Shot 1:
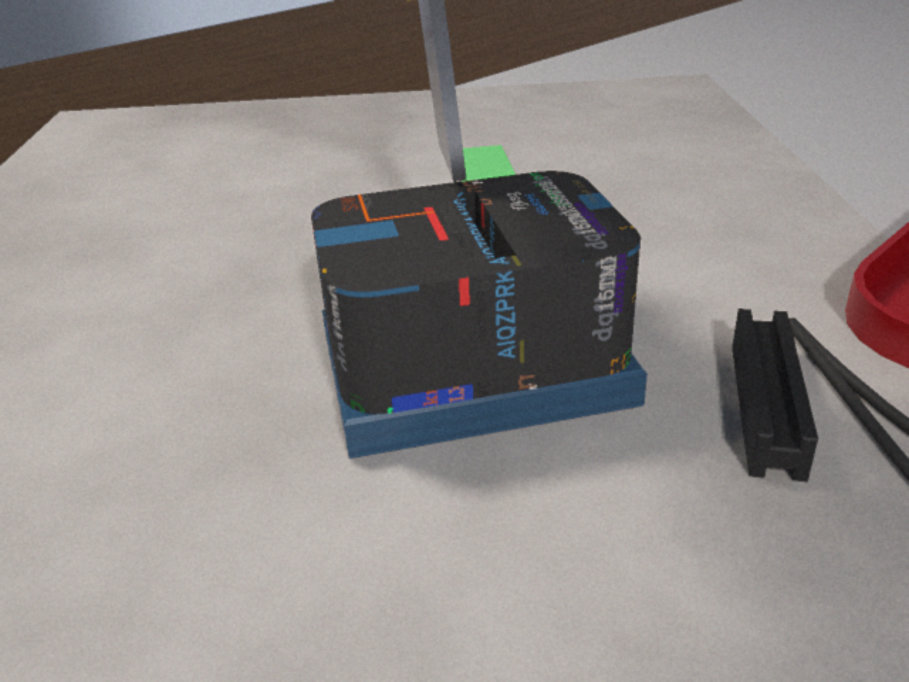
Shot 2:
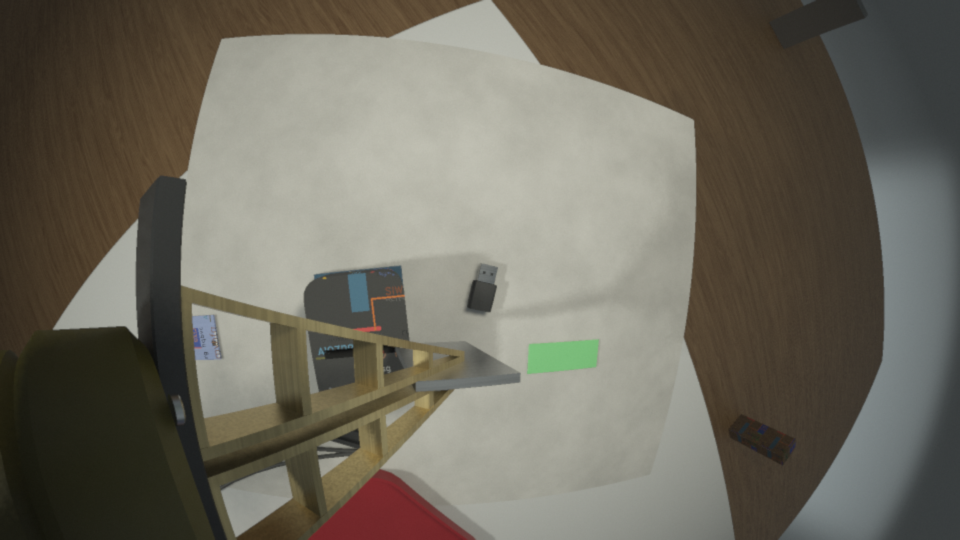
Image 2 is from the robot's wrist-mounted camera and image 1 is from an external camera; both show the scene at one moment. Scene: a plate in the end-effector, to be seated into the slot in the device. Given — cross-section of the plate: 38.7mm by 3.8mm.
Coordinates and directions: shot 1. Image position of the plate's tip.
(451, 161)
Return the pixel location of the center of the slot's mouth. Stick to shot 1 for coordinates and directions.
(484, 222)
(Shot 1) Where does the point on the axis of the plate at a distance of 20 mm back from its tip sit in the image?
(442, 90)
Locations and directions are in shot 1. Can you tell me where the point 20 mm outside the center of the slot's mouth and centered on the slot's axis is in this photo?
(482, 144)
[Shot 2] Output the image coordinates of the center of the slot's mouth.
(359, 351)
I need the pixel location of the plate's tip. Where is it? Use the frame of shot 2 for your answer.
(430, 345)
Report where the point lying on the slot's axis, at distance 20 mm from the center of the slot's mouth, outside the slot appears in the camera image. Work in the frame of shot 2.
(356, 362)
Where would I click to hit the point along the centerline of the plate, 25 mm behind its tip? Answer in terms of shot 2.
(440, 355)
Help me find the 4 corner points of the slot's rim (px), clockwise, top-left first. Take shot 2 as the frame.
(323, 350), (395, 343), (396, 352), (325, 359)
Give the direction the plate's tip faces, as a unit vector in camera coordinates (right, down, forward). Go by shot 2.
[-0.29, 0.00, 0.96]
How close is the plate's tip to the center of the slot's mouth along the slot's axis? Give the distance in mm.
2 mm
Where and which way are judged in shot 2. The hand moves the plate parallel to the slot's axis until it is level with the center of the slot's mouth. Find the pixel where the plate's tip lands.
(430, 344)
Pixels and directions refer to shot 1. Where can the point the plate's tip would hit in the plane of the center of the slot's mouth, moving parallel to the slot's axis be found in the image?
(452, 167)
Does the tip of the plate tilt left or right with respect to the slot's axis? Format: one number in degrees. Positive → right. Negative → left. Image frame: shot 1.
+5
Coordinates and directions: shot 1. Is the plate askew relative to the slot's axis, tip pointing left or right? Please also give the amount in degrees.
5 degrees right
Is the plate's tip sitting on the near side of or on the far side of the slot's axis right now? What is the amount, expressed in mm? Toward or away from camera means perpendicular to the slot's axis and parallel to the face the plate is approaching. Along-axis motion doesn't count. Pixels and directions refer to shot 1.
38 mm to the far side
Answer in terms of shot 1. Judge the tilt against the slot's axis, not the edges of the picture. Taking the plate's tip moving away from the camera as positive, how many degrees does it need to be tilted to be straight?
4°
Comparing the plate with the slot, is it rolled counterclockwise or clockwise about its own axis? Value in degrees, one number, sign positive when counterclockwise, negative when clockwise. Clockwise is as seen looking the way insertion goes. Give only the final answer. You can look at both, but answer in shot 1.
-6
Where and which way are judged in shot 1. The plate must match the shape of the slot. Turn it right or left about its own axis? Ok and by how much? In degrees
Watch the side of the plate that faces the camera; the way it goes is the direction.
6 degrees right
